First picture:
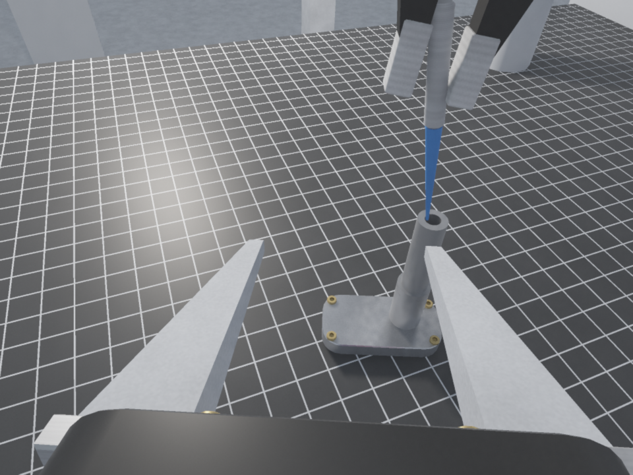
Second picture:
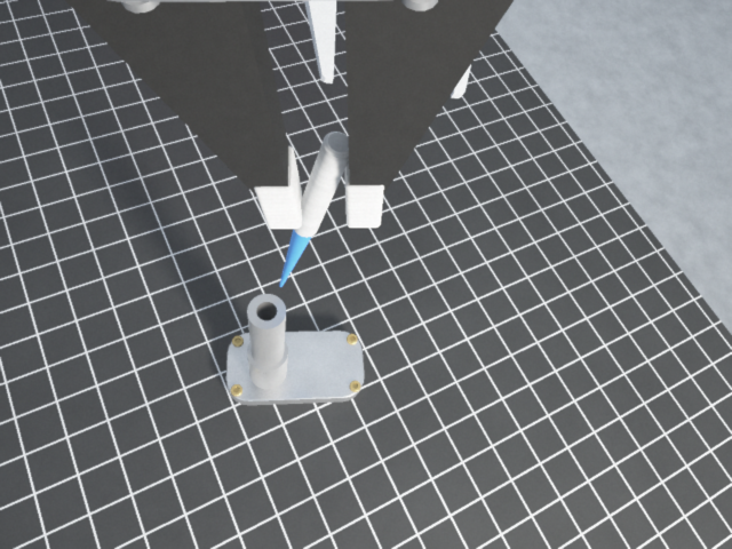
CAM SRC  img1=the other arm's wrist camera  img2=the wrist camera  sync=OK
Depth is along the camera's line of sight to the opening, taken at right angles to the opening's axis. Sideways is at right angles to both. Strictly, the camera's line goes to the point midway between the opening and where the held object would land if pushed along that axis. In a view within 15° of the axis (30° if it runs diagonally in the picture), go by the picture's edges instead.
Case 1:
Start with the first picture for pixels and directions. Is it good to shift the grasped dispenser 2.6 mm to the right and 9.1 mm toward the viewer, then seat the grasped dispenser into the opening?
Not yet. That move goes the wrong way. Tilt the grasped dispenser's top 9 degrees to the right, pivoting on its bottom. Move the grasped dispenser 2.6 mm to the right and 9.1 mm away from the viewer. Then guide it straight in.
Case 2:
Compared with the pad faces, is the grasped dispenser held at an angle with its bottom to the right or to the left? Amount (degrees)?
right, 16 degrees
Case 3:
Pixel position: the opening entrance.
(432, 219)
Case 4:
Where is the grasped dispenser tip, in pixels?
(427, 219)
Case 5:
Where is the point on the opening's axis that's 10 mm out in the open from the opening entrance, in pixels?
(437, 203)
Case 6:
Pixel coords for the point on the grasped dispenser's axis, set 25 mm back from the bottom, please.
(430, 173)
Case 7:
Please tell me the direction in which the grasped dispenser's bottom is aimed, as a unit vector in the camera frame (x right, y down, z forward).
[0.10, 0.73, 0.67]
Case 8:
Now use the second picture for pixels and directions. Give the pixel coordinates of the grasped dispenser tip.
(280, 285)
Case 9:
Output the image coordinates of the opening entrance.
(266, 311)
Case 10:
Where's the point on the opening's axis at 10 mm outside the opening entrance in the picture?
(266, 300)
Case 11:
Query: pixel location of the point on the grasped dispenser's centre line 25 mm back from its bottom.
(292, 257)
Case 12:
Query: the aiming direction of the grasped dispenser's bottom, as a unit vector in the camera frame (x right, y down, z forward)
[-0.29, 0.40, 0.87]
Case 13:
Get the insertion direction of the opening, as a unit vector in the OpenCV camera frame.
[-0.15, 0.44, 0.88]
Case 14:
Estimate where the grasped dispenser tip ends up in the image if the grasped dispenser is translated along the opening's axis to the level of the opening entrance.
(280, 292)
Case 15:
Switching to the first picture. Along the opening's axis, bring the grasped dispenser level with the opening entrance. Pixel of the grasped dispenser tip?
(424, 230)
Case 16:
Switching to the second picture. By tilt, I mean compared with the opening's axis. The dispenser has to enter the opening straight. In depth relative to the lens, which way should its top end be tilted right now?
Away from the lens
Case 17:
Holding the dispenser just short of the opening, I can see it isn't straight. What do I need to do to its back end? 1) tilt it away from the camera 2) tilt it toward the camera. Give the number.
1
